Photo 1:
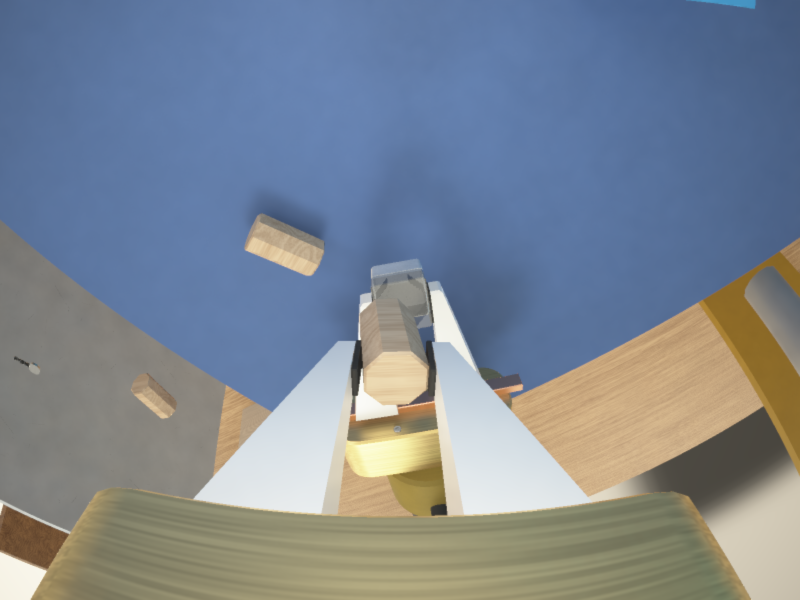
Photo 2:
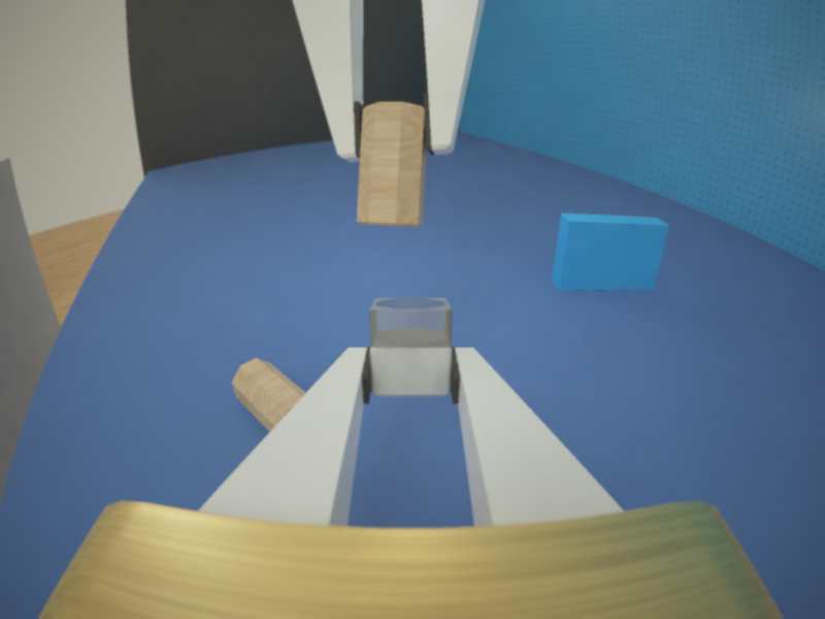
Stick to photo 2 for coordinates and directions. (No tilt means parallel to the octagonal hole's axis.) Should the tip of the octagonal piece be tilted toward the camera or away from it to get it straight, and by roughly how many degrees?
Toward the camera, 2°
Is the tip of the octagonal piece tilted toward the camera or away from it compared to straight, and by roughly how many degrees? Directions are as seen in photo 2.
Away from the camera, 2°
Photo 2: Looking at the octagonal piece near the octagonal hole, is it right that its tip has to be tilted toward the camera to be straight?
Yes
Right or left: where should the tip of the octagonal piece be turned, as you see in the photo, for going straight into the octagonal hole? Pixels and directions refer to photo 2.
right
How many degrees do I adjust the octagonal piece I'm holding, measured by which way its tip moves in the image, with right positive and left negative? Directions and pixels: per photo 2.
3°
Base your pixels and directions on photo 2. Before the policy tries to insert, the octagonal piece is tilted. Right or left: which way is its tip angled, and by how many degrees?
Left, 3 degrees
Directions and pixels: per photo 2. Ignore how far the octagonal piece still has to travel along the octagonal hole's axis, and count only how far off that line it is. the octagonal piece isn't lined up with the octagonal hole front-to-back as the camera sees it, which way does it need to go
forward, toward the camera
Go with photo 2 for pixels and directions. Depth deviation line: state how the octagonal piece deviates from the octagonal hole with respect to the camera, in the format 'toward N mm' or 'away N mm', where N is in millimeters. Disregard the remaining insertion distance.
away 7 mm
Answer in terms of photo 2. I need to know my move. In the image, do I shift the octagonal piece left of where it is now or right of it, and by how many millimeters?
Right of it, 7 mm
